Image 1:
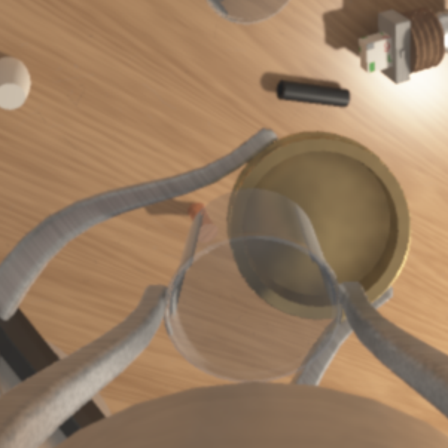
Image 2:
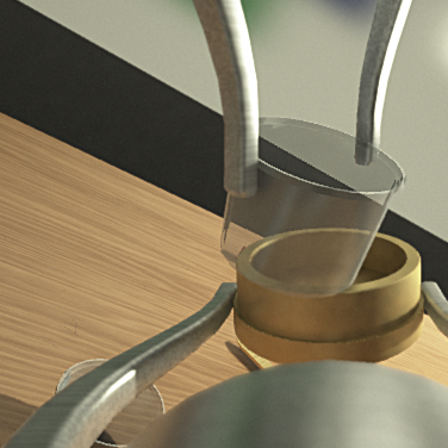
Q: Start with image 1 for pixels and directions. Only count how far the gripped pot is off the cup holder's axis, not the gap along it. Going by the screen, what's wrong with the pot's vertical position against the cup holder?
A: It's low
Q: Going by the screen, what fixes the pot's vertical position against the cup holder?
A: Bring it higher
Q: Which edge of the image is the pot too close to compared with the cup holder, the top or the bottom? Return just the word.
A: bottom
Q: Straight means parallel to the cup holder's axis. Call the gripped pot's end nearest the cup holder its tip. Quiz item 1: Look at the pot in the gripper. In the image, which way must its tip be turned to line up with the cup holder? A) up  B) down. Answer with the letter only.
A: B
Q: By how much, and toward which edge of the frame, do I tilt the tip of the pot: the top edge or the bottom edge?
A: 20° toward the bottom edge
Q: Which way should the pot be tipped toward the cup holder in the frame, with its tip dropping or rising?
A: dropping
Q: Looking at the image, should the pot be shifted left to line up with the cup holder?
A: No
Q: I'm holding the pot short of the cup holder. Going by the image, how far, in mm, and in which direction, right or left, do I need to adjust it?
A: 25 mm, right
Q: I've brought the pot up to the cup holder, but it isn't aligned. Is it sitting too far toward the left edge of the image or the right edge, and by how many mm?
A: The left edge, 25 mm
